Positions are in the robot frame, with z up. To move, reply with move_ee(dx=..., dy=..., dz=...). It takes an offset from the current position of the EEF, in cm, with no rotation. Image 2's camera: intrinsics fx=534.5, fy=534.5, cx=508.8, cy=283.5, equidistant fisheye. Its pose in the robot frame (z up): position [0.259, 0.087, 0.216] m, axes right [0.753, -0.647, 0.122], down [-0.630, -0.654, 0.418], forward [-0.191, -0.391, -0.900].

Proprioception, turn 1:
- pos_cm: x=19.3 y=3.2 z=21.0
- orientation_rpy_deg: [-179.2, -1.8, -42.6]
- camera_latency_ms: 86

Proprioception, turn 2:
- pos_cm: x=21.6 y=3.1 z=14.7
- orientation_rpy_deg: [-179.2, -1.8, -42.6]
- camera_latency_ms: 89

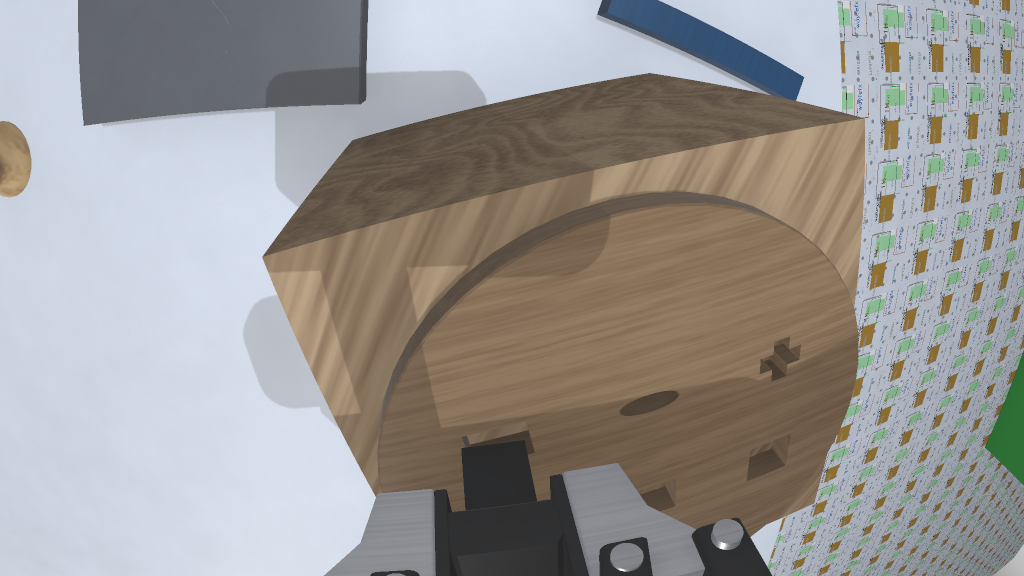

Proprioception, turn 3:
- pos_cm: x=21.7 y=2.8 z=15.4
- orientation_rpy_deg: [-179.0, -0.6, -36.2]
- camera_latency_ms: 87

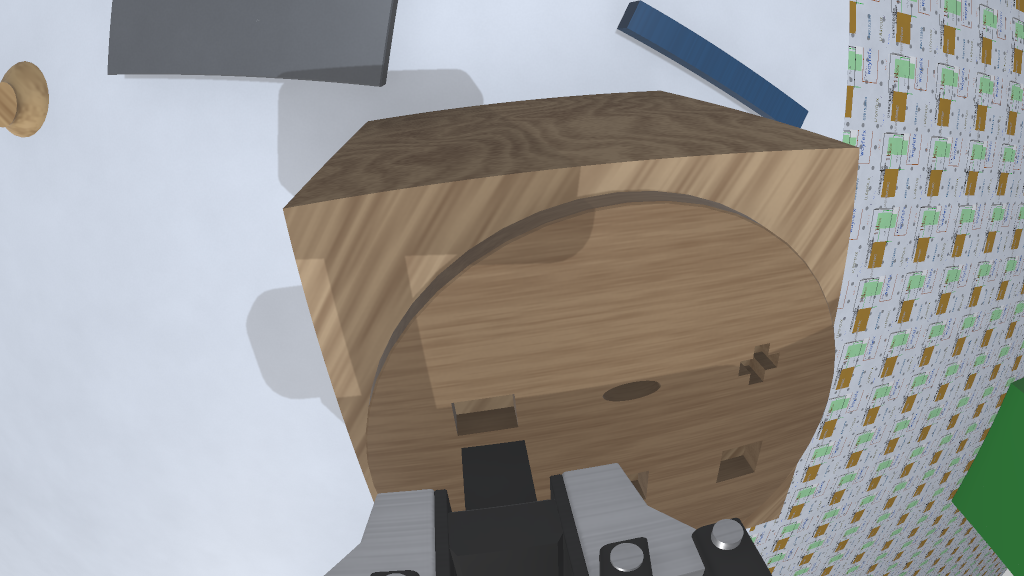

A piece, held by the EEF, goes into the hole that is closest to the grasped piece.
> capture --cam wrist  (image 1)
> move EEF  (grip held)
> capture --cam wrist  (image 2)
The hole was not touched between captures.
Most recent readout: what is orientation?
[-179.0, -0.6, -36.2]

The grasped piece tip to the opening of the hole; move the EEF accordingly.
move_ee(dx=0.3, dy=0.5, dz=-0.7)

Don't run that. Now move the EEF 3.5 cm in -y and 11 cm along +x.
move_ee(dx=11.0, dy=-3.5, dz=0.0)
